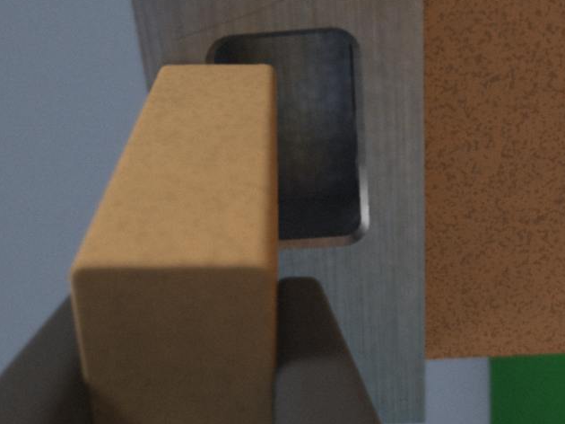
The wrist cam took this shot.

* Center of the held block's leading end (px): (221, 160)
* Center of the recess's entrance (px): (291, 147)
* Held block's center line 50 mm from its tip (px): (187, 370)
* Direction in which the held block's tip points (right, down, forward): [-0.01, -0.44, 0.90]
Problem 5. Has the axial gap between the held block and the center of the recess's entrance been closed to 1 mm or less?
Yes
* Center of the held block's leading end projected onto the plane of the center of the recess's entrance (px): (222, 159)
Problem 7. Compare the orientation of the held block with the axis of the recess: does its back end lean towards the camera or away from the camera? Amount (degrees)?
Towards, 0.7 degrees
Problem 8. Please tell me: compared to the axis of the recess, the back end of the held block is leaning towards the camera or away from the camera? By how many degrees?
Towards, 0.7 degrees
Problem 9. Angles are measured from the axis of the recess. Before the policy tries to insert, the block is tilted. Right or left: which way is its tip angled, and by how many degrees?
Left, 1.7 degrees
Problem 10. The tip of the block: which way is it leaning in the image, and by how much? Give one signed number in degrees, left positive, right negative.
1.7°
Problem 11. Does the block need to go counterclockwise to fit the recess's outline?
Yes
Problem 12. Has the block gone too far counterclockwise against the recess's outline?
No
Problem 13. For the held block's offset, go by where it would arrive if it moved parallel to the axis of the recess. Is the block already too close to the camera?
No
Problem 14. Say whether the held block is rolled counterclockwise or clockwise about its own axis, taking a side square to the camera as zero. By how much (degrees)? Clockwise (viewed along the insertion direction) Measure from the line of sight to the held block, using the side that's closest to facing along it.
Counterclockwise, 10.7 degrees
